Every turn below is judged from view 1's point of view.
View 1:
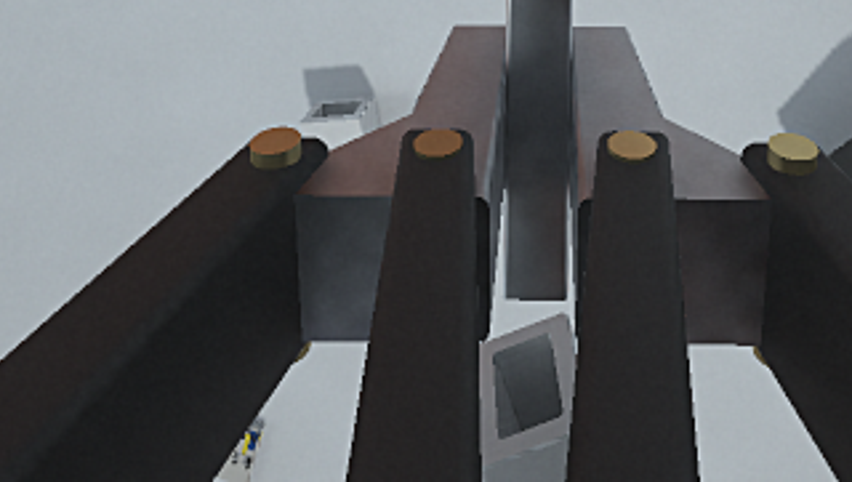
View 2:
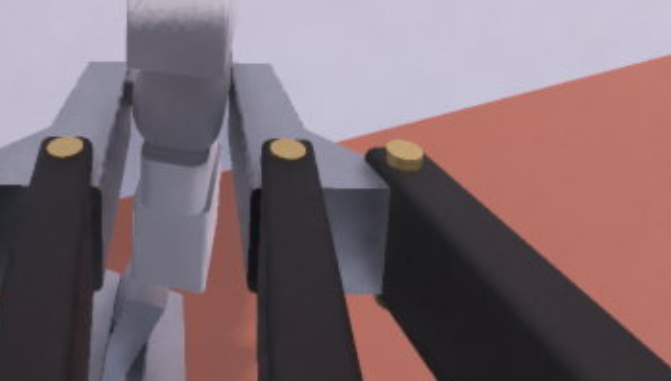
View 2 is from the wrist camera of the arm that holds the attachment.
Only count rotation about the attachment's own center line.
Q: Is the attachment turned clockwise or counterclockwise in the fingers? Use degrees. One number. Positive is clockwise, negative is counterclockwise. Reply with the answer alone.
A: -10
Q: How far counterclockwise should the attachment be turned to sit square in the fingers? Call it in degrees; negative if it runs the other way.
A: -10
